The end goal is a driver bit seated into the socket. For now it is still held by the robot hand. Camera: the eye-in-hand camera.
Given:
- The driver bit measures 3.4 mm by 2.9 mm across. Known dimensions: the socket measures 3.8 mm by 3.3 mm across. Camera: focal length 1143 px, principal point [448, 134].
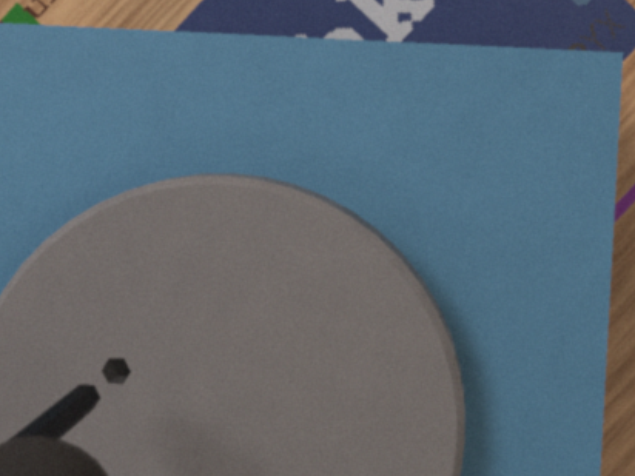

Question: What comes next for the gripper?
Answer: It's lined up and straight, so guide it straight in.
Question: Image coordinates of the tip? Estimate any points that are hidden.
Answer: [87, 396]
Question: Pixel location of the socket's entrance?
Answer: [116, 371]
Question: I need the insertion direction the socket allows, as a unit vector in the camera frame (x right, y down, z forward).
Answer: [0.01, -0.04, 1.00]
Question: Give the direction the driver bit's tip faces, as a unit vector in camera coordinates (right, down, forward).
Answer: [0.01, -0.04, 1.00]
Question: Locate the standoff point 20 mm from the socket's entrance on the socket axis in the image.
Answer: [60, 416]
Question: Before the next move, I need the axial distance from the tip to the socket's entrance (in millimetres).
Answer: 11.4 mm
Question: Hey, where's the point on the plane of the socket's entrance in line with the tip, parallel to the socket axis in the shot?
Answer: [116, 372]
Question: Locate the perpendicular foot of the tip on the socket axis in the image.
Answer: [86, 395]
